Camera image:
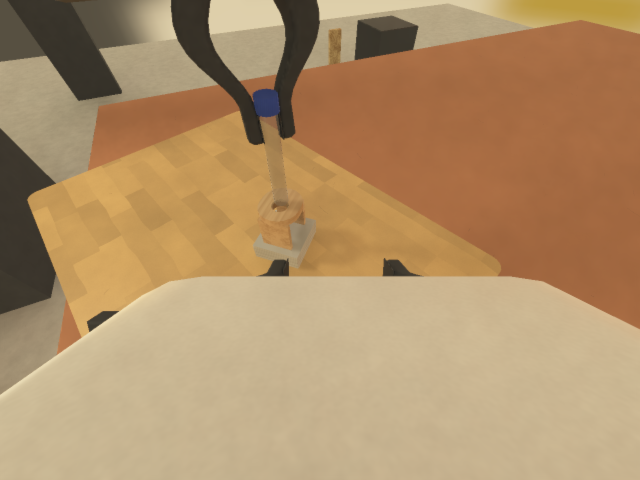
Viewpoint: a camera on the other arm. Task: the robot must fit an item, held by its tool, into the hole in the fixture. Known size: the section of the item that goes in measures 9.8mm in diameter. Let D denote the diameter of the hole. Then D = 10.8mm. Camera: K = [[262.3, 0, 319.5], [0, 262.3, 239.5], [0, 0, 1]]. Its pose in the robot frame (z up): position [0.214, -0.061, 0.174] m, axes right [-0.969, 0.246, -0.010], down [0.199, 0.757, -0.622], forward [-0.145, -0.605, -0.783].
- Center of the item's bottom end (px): (281, 201)
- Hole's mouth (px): (279, 205)
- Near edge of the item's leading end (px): (282, 205)
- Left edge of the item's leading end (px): (275, 202)
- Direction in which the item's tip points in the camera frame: [0.00, 0.63, 0.78]
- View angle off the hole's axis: 47°
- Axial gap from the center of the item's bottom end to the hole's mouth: 3.2 mm
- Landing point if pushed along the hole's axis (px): (282, 204)
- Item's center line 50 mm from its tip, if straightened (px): (270, 133)
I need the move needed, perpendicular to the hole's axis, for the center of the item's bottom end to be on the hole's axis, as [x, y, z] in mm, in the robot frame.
[1.5, 0.4, 0.0]
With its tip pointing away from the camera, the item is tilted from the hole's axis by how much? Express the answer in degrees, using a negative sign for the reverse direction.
0
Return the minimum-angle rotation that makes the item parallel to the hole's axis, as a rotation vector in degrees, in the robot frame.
[0, 1, 0]
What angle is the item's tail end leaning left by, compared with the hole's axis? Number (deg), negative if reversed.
-1
